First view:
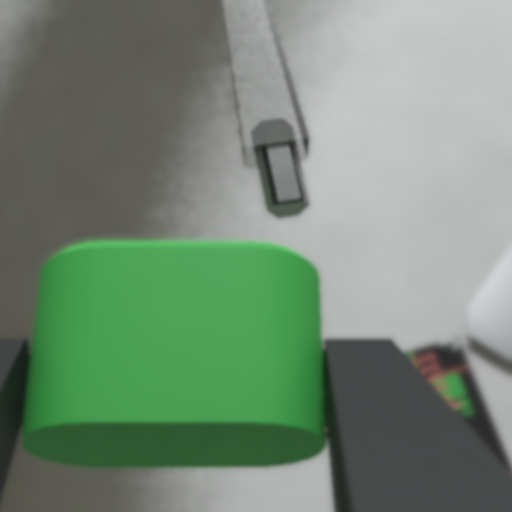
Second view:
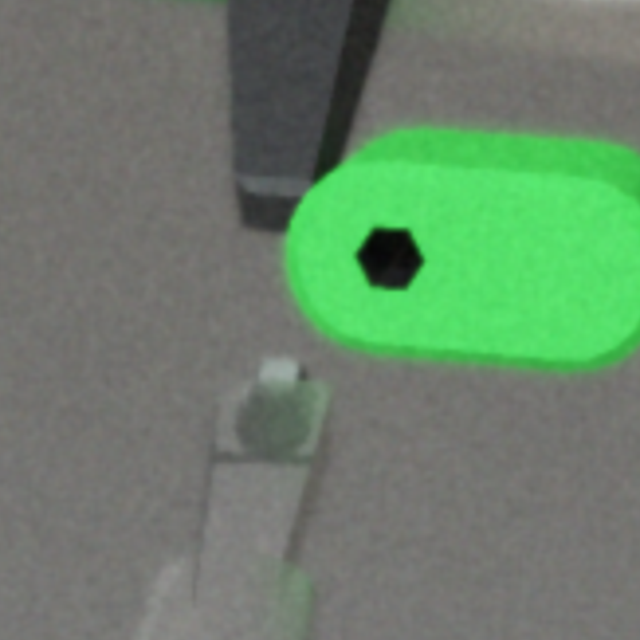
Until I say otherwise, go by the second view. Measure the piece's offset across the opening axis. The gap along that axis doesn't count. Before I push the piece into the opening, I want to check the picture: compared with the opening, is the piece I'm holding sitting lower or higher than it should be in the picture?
lower

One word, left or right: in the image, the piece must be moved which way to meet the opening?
right

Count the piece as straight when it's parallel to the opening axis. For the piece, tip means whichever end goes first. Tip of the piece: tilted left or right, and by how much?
Left by 10°

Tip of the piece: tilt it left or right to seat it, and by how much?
Right by 10°

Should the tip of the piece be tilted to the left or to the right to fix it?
The tip should be tilted to the right.
